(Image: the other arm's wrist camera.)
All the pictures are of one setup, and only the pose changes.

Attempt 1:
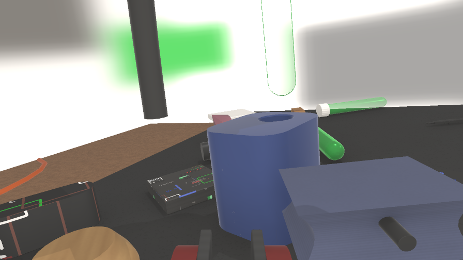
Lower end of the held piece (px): x=282, y=95
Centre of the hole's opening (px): x=275, y=117
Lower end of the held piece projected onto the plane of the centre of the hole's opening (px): x=284, y=116
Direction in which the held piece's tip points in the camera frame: [0.11, 0.97, 0.22]

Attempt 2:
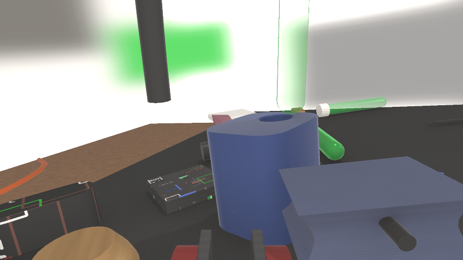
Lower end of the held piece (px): x=290, y=114
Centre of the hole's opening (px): x=275, y=117
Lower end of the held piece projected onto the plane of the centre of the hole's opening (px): x=290, y=116
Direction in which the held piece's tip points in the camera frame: [0.00, 0.99, 0.16]

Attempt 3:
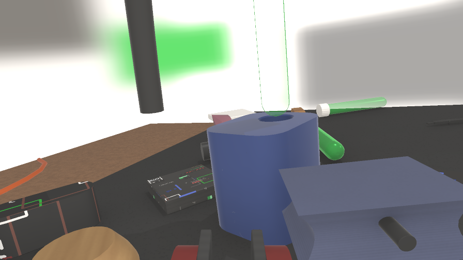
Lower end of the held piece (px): x=276, y=115
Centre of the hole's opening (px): x=275, y=117
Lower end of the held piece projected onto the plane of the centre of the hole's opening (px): x=276, y=117
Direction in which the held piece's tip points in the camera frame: [0.10, 0.97, 0.22]

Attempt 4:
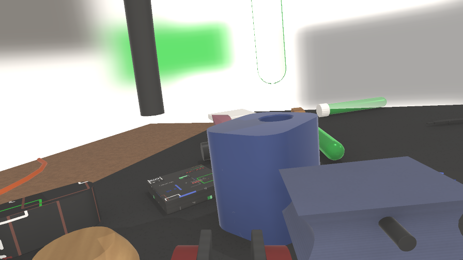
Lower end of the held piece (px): x=272, y=83
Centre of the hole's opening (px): x=275, y=117
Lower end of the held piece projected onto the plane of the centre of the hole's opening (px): x=275, y=117
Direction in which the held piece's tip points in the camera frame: [0.11, 0.97, 0.22]

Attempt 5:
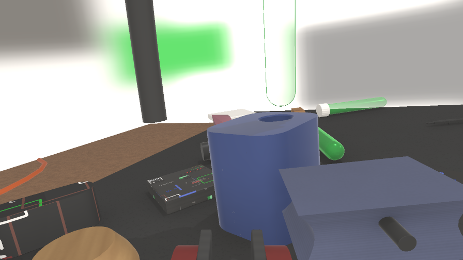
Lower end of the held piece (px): x=281, y=106
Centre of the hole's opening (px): x=275, y=117
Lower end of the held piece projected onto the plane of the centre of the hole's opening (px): x=282, y=118
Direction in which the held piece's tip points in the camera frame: [0.07, 0.95, 0.29]

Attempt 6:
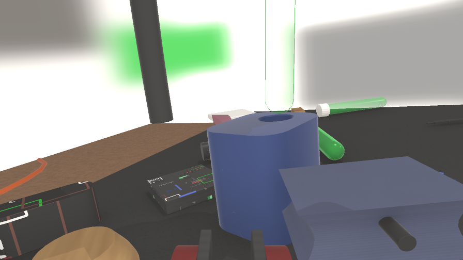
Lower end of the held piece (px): x=279, y=113
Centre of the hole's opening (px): x=275, y=117
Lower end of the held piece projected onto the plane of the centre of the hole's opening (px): x=279, y=117
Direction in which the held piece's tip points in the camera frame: [0.02, 0.98, 0.18]

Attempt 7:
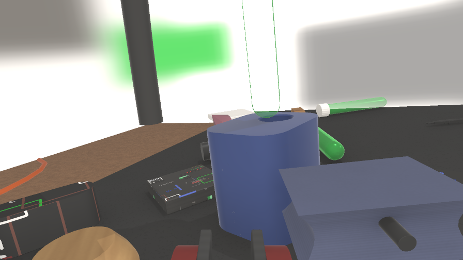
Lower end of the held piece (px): x=267, y=117
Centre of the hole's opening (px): x=275, y=117
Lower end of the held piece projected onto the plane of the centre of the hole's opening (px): x=267, y=119
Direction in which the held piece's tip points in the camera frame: [0.11, 0.97, 0.22]
